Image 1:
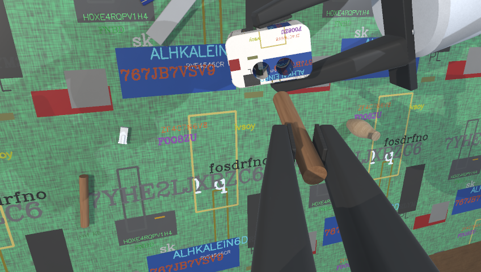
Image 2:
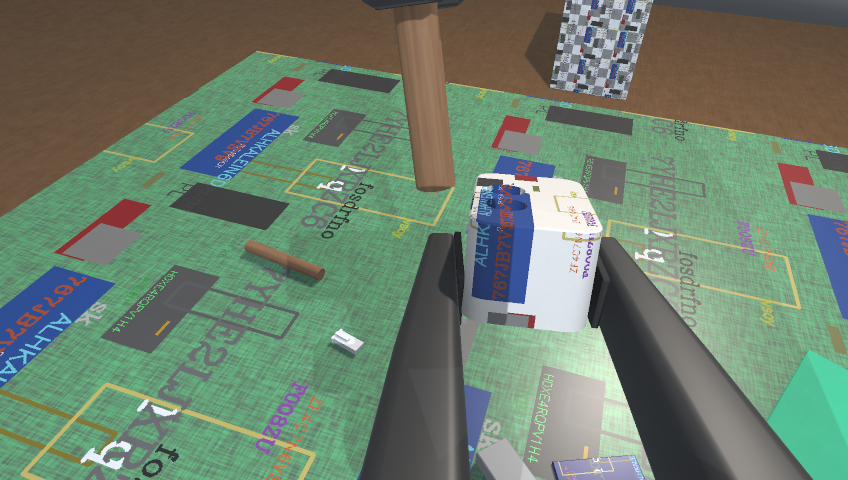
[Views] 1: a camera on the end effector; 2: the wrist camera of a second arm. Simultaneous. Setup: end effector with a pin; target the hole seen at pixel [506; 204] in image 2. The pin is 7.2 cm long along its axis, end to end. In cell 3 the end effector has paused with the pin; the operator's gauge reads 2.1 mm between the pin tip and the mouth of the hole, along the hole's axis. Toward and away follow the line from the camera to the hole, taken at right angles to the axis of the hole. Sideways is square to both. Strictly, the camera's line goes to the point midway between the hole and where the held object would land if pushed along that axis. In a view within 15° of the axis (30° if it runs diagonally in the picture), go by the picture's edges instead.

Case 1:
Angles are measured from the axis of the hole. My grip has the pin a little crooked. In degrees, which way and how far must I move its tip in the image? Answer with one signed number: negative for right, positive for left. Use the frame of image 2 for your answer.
9°

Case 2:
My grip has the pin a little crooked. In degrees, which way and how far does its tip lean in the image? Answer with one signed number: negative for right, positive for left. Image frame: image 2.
-9°

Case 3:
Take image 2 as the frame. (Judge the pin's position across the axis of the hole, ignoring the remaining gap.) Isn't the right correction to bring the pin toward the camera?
Yes

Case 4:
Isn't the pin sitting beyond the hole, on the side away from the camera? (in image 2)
Yes

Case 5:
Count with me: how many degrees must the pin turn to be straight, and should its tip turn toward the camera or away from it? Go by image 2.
4 degrees, toward the camera.

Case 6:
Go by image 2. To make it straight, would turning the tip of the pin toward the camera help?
Yes
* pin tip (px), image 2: (435, 185)
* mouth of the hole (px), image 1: (285, 66)
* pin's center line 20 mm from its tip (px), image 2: (427, 109)

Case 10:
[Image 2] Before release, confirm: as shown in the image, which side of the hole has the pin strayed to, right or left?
Left
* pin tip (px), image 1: (281, 98)
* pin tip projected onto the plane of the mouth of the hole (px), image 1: (280, 97)
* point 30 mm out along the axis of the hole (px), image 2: (519, 82)
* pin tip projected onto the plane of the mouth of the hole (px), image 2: (435, 192)
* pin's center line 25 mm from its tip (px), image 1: (290, 119)
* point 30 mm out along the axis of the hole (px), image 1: (291, 80)

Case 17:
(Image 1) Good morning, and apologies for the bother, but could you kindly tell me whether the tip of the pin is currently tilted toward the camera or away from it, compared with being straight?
Toward

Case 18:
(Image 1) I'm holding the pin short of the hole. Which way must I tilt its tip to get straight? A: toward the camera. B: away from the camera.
B
